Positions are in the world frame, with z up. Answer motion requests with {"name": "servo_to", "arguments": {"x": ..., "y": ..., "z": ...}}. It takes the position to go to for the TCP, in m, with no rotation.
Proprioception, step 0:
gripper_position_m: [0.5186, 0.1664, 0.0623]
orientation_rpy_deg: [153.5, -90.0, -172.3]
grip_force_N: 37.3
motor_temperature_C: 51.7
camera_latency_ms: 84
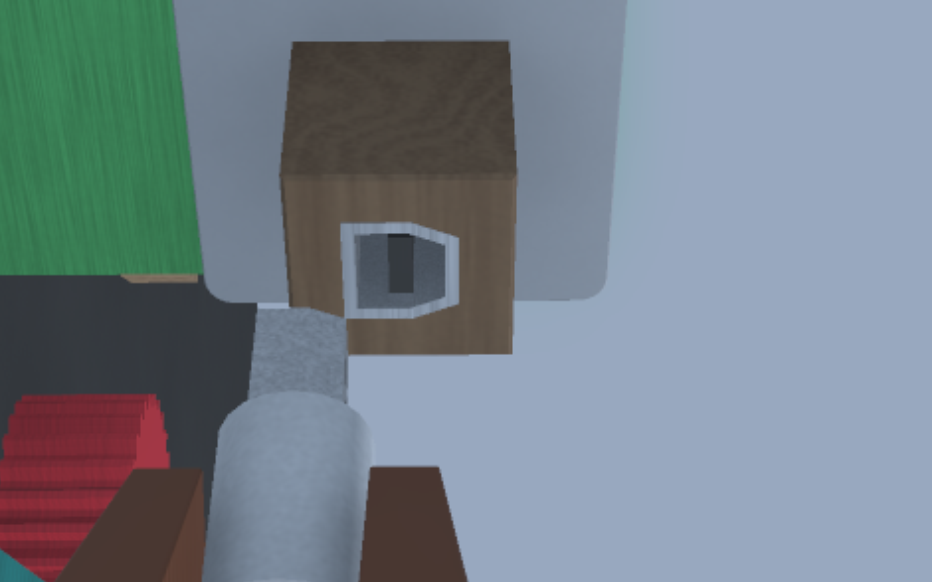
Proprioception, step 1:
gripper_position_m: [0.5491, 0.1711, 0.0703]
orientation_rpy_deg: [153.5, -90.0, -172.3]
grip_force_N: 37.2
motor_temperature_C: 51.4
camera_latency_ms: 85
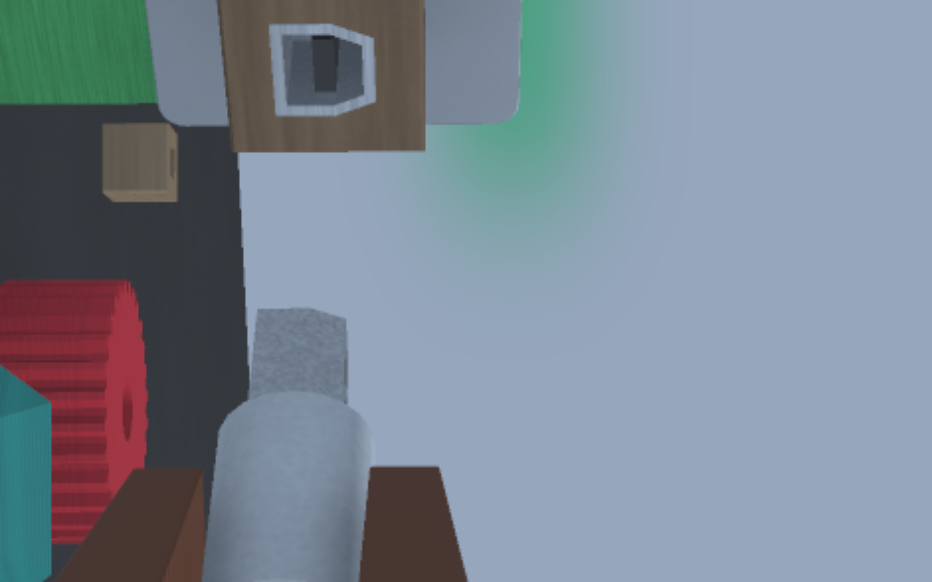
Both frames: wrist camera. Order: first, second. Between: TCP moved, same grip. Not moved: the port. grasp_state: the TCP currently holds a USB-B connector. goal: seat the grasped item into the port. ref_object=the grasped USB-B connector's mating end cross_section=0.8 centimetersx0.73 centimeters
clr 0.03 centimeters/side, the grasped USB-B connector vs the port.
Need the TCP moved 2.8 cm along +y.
{"name": "servo_to", "arguments": {"x": 0.5491, "y": 0.1991, "z": 0.0703}}
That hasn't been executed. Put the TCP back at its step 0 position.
{"name": "servo_to", "arguments": {"x": 0.5186, "y": 0.1664, "z": 0.0623}}
